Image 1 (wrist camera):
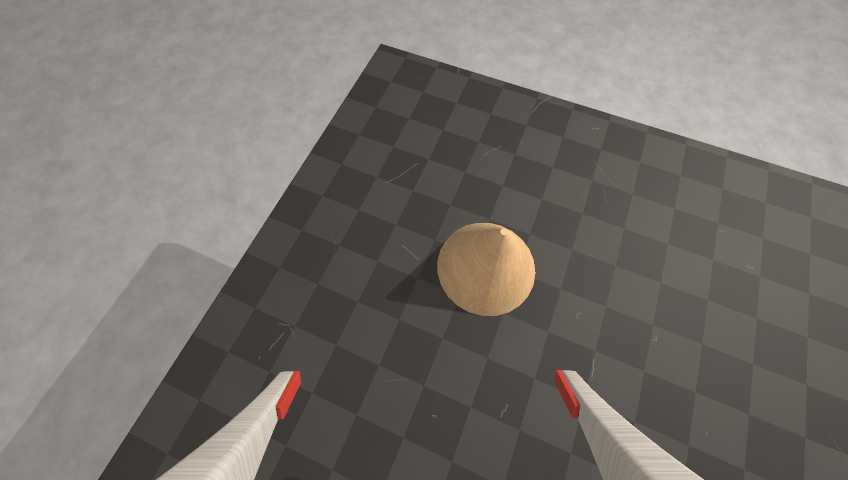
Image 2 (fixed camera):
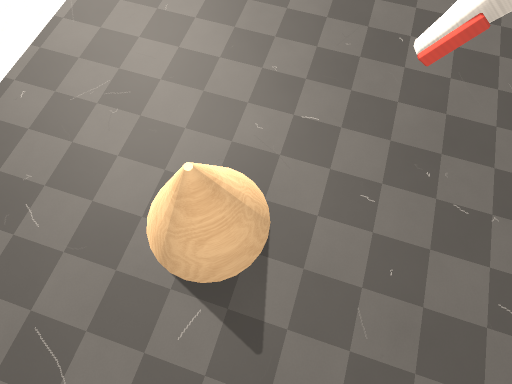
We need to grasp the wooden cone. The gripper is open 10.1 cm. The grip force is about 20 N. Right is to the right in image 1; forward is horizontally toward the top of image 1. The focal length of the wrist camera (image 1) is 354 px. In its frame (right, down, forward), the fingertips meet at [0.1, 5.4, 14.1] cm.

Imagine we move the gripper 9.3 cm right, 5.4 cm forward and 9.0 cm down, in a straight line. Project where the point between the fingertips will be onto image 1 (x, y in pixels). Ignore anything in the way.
[562, 294]

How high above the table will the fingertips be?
3.3 cm

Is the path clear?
Yes.

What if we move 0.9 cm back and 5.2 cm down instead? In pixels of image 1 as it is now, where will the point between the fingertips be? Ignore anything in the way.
[427, 396]

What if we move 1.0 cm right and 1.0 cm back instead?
[454, 402]
